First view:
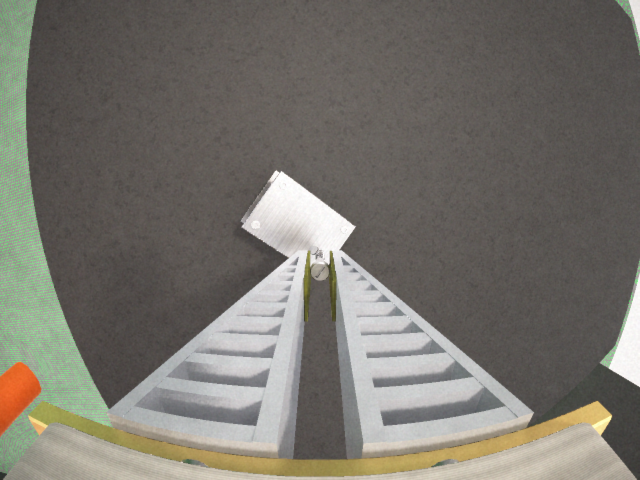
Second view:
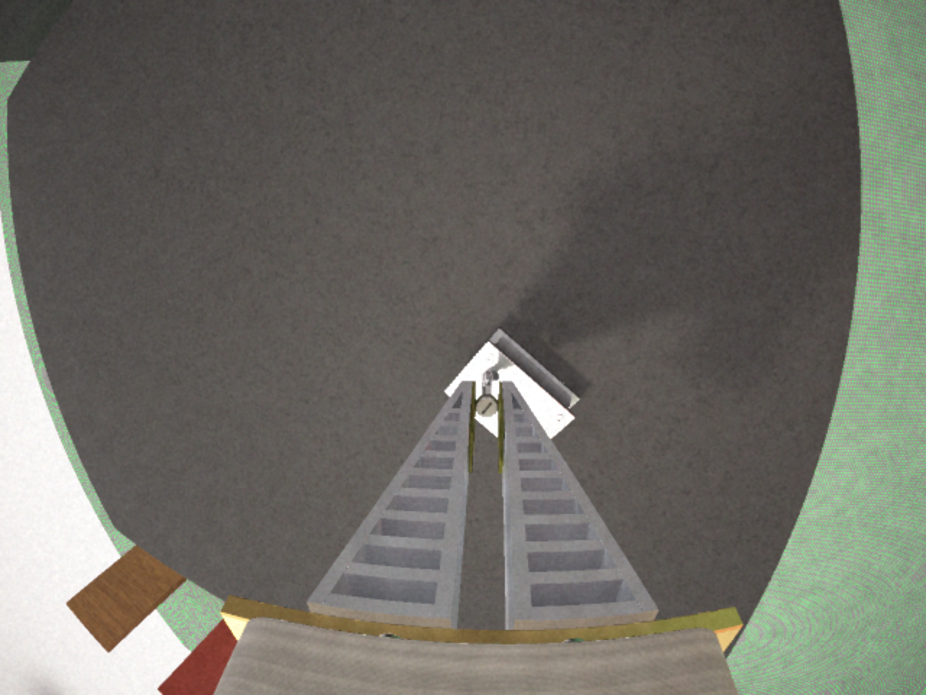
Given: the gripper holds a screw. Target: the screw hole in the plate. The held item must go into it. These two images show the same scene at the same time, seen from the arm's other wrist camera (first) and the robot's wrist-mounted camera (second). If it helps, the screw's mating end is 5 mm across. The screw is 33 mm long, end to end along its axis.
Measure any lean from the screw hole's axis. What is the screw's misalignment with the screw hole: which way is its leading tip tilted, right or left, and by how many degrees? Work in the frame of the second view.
Left, 16 degrees
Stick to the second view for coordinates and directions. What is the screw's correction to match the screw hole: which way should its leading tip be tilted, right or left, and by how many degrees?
Right, 16 degrees
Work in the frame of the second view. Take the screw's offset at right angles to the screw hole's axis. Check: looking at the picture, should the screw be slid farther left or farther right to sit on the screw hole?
Farther right
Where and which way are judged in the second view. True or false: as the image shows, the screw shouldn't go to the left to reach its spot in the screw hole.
True
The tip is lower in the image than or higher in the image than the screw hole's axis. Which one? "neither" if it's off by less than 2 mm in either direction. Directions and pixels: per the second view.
neither
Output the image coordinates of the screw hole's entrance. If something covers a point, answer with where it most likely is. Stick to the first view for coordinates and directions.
(314, 250)
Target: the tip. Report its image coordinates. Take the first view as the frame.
(320, 253)
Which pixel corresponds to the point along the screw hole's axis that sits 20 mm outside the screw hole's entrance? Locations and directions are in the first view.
(324, 260)
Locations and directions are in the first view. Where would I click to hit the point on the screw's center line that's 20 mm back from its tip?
(320, 263)
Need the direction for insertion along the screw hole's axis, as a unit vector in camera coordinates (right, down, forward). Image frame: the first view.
[-0.28, -0.23, 0.93]
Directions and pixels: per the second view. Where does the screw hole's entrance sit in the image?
(494, 376)
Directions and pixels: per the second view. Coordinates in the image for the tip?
(487, 374)
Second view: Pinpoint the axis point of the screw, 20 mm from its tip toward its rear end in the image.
(486, 393)
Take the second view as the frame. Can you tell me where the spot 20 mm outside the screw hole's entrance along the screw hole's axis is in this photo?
(481, 394)
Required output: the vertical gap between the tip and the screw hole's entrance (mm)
1.9 mm
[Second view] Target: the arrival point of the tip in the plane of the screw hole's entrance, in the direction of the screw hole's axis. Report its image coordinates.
(488, 373)
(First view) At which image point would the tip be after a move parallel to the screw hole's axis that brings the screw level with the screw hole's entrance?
(319, 252)
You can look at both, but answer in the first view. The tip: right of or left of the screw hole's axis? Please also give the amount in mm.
right, 3.0 mm
